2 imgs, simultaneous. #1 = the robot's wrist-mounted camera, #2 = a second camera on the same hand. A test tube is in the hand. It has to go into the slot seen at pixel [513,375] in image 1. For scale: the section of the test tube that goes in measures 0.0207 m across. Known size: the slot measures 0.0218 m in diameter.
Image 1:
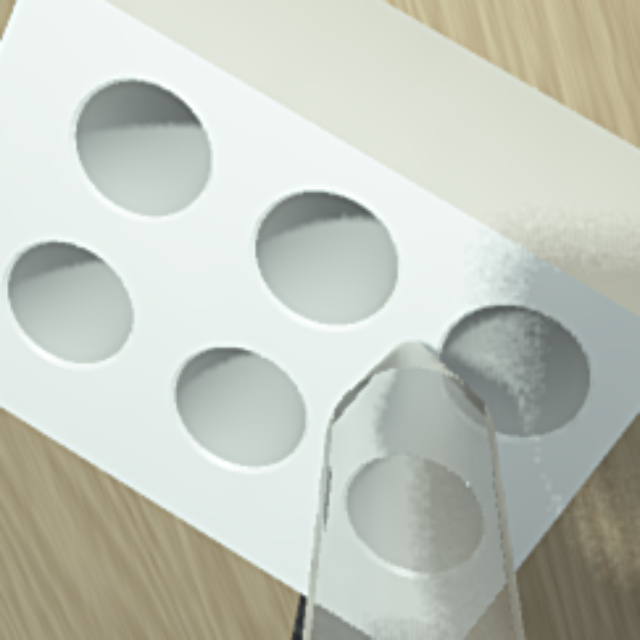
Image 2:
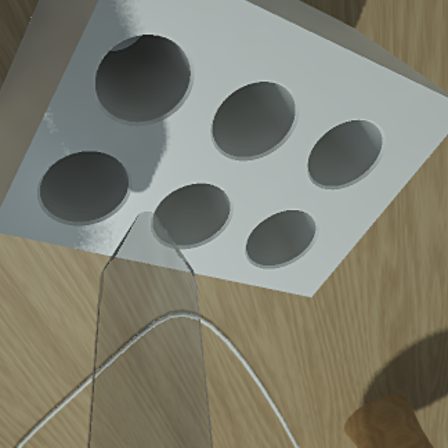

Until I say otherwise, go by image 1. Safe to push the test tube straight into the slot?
Not yet. Tilt the test tube's back end 12 deg left and 6 deg away from the camera, pivoting on its tip. Move the test tube 1.5 cm right and 0.3 cm away from the camera. Then slide it straight in.
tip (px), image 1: [409, 357]
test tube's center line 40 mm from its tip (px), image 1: [412, 580]
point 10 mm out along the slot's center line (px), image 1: [504, 420]
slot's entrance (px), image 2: [85, 189]
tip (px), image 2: [147, 218]
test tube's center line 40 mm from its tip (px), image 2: [149, 379]
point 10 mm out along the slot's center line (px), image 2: [91, 217]
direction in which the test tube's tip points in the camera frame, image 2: [-0.01, -0.57, 0.82]
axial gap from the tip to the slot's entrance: 0.7 cm
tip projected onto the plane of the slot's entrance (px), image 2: [140, 199]
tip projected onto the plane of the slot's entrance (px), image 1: [420, 328]

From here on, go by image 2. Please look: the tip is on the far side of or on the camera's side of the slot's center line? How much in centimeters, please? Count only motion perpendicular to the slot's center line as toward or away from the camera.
far side, 0.8 cm

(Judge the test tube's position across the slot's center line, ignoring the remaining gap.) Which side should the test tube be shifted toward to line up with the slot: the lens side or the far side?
the lens side
